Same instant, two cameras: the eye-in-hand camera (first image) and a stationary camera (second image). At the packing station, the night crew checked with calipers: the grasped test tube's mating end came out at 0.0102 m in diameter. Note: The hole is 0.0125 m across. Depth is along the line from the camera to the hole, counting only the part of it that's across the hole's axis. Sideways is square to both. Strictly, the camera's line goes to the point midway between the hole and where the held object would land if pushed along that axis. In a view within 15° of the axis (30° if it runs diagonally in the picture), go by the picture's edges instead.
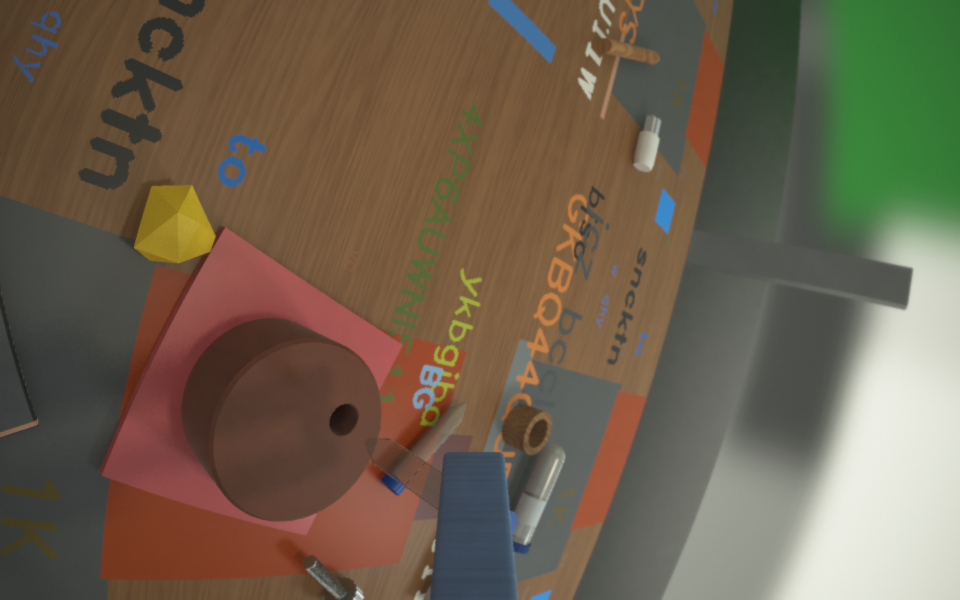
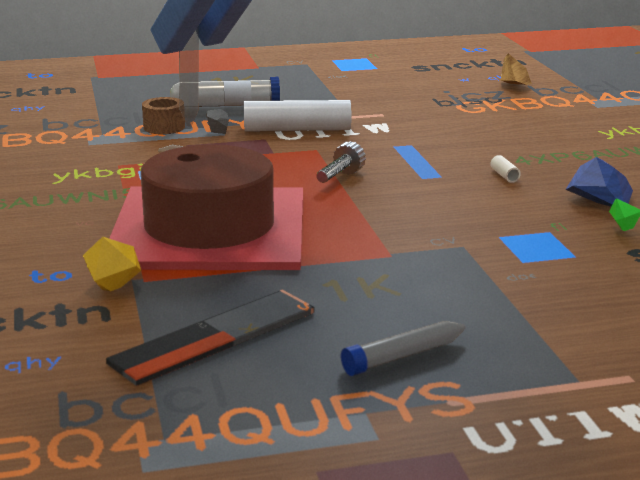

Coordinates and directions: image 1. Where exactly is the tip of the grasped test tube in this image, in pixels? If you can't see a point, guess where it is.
(368, 441)

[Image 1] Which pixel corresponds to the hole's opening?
(344, 420)

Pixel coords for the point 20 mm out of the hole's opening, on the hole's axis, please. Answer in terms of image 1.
(376, 440)

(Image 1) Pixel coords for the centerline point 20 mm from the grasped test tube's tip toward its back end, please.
(404, 466)

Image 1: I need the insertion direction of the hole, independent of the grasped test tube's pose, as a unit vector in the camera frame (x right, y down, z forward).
[-0.72, -0.19, 0.67]

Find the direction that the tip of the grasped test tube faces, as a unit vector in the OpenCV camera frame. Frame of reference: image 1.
[-0.71, -0.23, 0.67]

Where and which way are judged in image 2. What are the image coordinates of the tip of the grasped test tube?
(189, 125)

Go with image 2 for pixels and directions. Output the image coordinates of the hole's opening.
(188, 157)

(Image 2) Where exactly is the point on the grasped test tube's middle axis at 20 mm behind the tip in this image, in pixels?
(189, 89)

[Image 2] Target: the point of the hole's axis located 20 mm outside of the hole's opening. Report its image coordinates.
(186, 122)

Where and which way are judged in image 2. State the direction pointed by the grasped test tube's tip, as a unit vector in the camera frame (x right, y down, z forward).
[-0.04, 0.91, 0.40]

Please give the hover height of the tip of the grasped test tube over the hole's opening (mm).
18.8

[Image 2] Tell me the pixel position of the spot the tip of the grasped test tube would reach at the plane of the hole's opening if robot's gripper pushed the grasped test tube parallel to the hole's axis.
(190, 158)

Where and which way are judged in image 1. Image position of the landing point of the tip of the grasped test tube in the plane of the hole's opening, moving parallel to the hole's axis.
(338, 421)

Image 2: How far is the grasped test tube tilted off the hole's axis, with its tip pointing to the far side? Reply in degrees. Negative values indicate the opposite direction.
0

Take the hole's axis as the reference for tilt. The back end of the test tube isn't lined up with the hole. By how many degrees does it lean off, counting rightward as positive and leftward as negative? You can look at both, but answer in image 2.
+2°

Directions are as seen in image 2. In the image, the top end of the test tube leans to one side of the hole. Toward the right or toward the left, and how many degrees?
Toward the right, 2°

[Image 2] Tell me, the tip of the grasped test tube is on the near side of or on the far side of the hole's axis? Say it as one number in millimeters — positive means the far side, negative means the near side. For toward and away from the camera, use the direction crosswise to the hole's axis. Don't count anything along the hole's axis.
-2.2

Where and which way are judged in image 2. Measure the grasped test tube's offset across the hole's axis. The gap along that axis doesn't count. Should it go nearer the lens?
No
